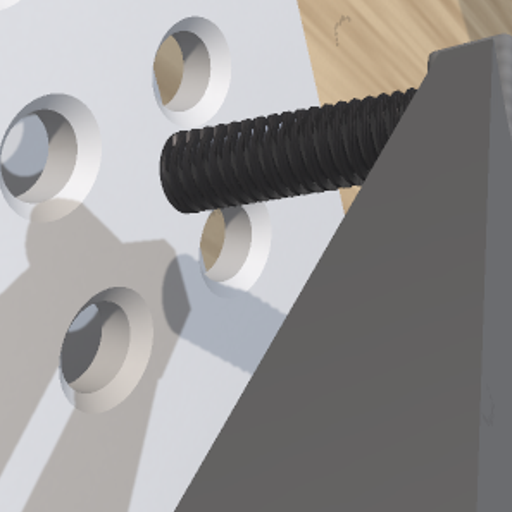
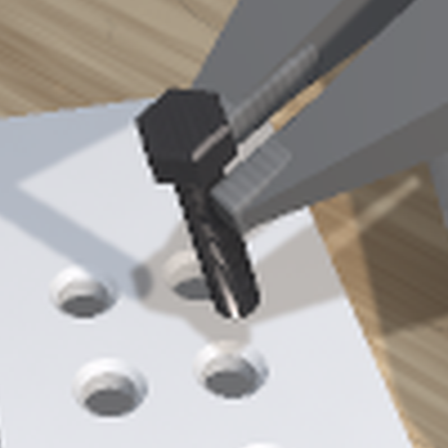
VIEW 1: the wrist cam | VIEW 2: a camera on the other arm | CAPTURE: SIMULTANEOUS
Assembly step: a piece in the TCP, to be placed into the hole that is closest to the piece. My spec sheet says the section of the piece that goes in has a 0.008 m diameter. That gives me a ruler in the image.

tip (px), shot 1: (181, 172)
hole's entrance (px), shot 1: (52, 157)
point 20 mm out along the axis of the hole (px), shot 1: (201, 173)
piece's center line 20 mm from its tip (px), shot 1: (375, 139)
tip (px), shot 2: (236, 299)
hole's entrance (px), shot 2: (230, 369)
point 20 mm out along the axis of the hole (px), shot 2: (237, 290)
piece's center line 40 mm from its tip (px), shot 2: (192, 156)
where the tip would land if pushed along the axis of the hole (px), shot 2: (230, 368)
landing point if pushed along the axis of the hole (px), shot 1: (51, 158)
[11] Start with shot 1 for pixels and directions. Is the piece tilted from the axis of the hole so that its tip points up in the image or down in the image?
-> down
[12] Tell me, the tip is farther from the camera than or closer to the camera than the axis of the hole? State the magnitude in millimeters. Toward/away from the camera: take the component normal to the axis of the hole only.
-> 0.0 mm
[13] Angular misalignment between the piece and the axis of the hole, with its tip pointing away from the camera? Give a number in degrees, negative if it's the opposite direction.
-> -9
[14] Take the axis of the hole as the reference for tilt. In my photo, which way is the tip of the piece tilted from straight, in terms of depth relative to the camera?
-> Toward the camera
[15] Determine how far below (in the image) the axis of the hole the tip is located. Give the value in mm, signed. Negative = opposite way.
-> 0.1
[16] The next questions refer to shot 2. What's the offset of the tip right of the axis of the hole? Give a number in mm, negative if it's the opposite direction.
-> 0.1
